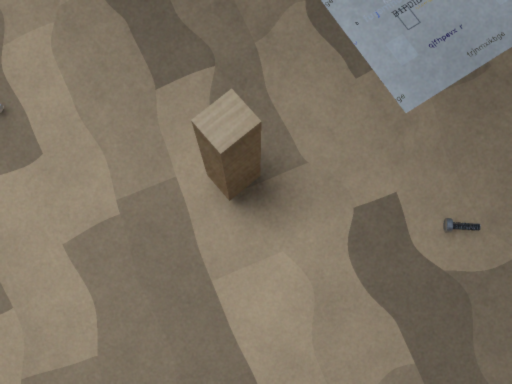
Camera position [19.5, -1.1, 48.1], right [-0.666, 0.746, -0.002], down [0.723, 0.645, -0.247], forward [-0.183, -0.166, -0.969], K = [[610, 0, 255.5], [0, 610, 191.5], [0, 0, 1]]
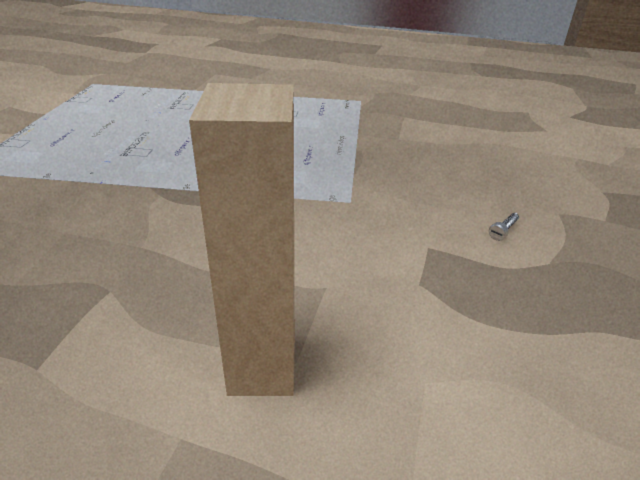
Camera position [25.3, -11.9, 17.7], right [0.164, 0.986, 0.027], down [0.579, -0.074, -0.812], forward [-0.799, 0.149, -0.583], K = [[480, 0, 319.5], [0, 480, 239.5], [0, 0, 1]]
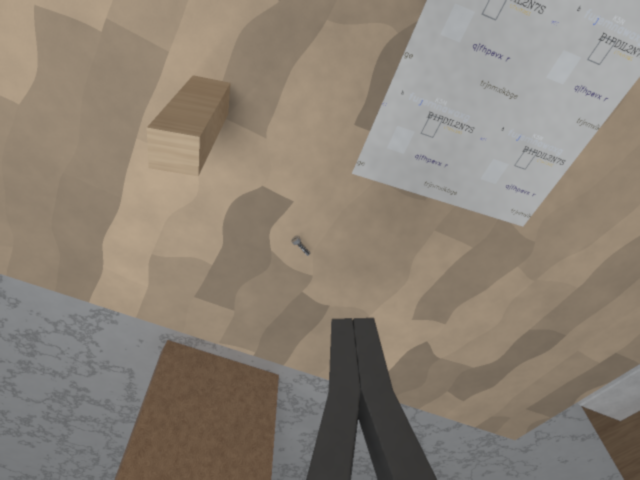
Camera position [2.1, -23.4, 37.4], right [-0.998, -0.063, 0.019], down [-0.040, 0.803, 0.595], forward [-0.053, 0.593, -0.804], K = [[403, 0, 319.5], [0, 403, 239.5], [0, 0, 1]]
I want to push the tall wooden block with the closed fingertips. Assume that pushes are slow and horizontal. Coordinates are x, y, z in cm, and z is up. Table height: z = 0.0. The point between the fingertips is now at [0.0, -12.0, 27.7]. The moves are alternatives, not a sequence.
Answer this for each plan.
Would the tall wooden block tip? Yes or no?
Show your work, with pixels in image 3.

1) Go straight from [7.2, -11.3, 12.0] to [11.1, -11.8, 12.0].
Center of mass: [195, 119]
Path: [226, 158] to [167, 147]
The push is 12.0 cm up, and the edge of the base is 1.6 cm past the center of mass.
Tipping takes table friction over about 0.1, and most tables have more.
Answer: Yes

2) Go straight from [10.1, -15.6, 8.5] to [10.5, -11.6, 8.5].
Center of mass: [195, 119]
Path: [187, 74] to [188, 131]
The push is 8.5 cm up, and the edge of the base is 1.4 cm past the center of mass.
Tipping takes table friction over about 0.2, and most tables have more.
Answer: Yes
